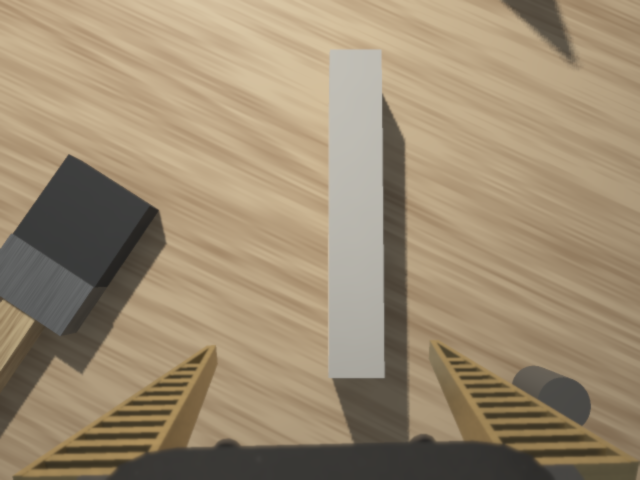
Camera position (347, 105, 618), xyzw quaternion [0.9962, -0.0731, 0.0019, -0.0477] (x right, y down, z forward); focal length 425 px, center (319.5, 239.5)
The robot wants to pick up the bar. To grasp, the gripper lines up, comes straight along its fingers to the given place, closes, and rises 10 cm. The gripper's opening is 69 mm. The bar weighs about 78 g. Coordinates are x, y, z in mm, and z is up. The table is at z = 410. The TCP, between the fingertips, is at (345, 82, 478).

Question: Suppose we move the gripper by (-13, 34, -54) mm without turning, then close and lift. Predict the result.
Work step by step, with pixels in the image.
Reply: Open fingertips: (208, 263) and (358, 259)
Their height above the table: 14 mm
Way in: a finger hits the bar at (361, 276).
Answer: A finger hits the bar on the way in.

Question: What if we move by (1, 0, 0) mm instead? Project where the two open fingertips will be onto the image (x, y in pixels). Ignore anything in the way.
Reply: (220, 354) and (432, 349)

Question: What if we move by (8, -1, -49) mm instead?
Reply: (262, 335) and (420, 331)

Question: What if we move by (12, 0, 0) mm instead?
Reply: (254, 348) and (466, 343)

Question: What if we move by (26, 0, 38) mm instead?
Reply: (287, 366) and (579, 359)

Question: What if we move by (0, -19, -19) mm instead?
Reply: (235, 398) and (424, 393)

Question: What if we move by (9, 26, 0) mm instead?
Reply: (235, 270) and (443, 265)

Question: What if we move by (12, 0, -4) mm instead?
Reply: (254, 347) and (460, 342)
